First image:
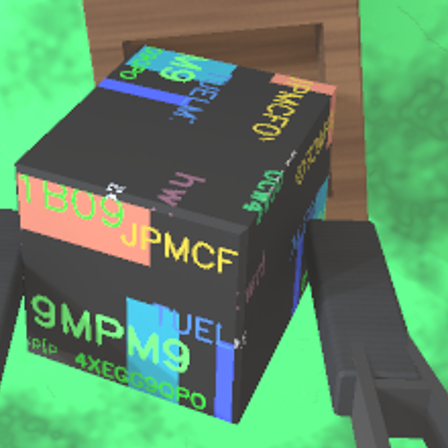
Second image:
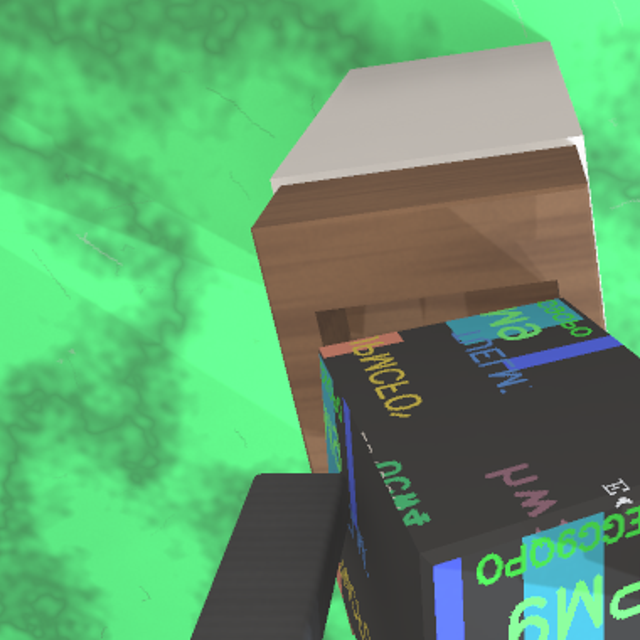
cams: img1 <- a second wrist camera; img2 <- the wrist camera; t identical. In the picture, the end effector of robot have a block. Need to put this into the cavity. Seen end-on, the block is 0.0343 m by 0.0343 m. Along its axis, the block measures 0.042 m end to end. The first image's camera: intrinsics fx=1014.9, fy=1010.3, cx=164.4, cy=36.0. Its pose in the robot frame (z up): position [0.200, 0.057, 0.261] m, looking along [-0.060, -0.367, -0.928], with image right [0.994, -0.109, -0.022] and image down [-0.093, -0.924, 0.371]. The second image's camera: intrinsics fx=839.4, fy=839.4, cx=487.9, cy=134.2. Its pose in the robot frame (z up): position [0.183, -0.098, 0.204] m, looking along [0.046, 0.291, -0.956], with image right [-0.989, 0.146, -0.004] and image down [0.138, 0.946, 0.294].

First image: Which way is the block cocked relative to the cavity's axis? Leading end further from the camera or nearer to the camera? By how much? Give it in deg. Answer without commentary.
2° nearer

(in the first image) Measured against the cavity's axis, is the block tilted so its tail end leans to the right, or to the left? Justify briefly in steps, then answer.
Leading end at (233, 150)
30 mm back along its center line: (160, 250)
If it were straight, that would be at (241, 248)
The difference has a component of 81.7 px to the left
At about 6.83 px/mm, that's 81.7 / 6.83 = 12.0 mm
Its tail end leans asin(12.0 / 30) = 24° that way, so its leading end points to the right
Answer: left

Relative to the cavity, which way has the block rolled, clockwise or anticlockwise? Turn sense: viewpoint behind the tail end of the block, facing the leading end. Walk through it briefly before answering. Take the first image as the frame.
Across its leading end, its midline runs from (147, 129) to (324, 173)
Matched to the cavity, that would run from (148, 140) to (325, 161)
So it's rolled about 8° clockwise
Answer: clockwise

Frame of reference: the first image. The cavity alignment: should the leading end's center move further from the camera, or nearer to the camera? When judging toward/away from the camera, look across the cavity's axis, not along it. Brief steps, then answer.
The first image: leading end at (233, 150), cavity at (230, 121)
The second image: leading end at (450, 434), cavity at (454, 400)
Let g be the gap along the axis, d the offset away from the first image's camera, and s the offset to the right in the first image
s ≈ 0.1 mm
In the first image it looks 5.0 mm out along the axis: 0.45 g + 0.89 d = 5.0
In the second image it looks 4.4 mm out along the axis: 0.57 g - 0.8 d + 0.17 s = 4.4
Solving: g = 9.1 mm, d = 1.0 mm
Answer: nearer
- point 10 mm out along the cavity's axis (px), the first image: (232, 147)
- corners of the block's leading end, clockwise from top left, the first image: (147, 48), (332, 87), (317, 251), (147, 204)
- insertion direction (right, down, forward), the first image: [0.02, -0.37, 0.93]
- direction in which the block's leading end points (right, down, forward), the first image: [0.41, -0.40, 0.82]
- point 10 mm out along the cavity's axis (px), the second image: (451, 444)
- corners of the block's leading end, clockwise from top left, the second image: (324, 349), (554, 302), (557, 505), (341, 571)
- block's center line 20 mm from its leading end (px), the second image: (510, 522)
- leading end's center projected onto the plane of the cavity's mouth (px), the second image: (453, 395)
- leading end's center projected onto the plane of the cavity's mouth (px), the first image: (231, 126)

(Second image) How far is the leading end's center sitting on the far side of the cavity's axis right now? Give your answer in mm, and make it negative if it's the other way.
-1.0

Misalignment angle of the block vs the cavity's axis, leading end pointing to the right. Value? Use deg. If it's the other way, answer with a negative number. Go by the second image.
-23

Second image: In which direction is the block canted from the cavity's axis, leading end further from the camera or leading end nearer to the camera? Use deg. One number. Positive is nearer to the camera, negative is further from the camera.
-7
